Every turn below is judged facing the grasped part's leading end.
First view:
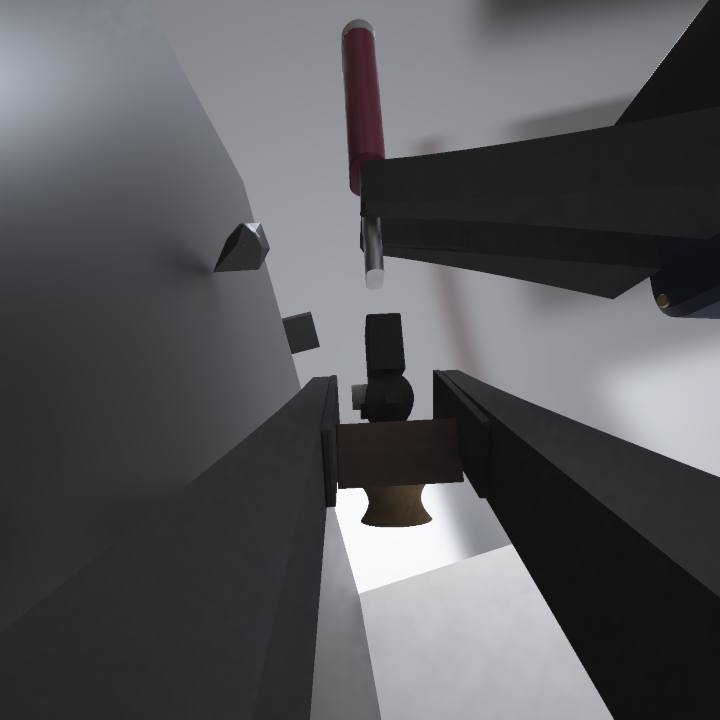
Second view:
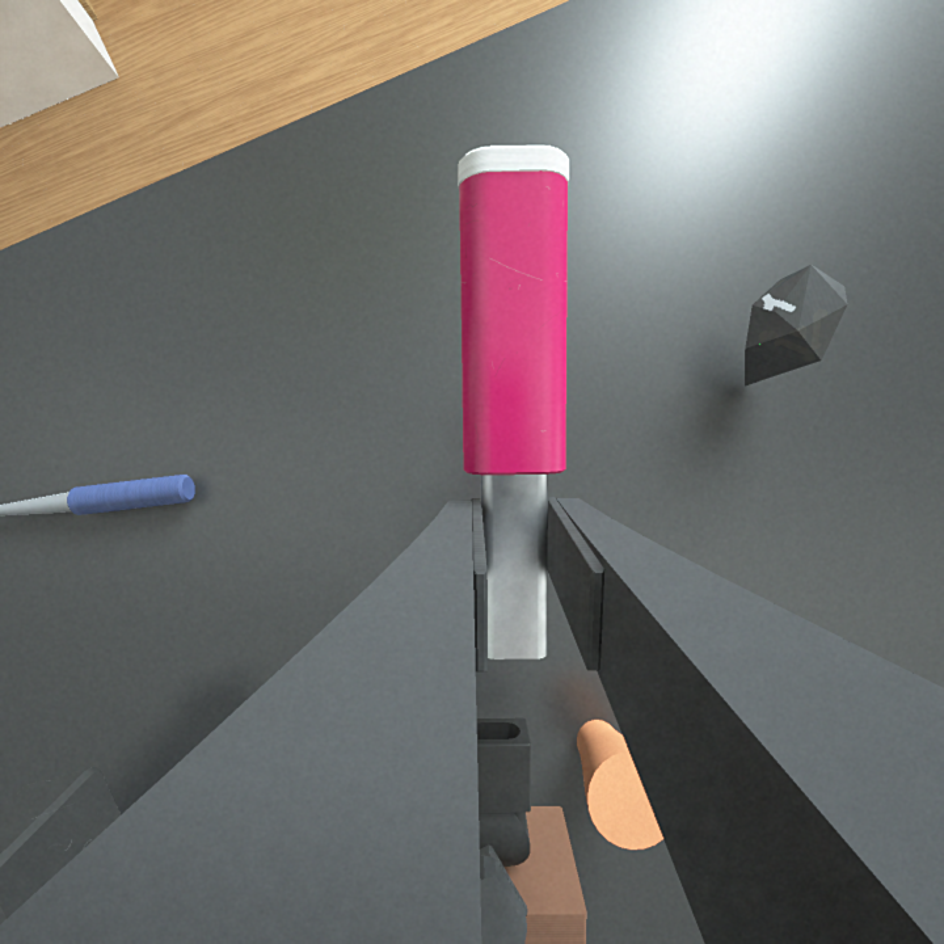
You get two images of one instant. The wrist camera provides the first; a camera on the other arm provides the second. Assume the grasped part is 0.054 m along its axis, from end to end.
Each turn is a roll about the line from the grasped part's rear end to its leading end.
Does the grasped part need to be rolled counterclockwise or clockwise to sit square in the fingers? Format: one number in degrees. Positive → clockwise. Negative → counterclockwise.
0
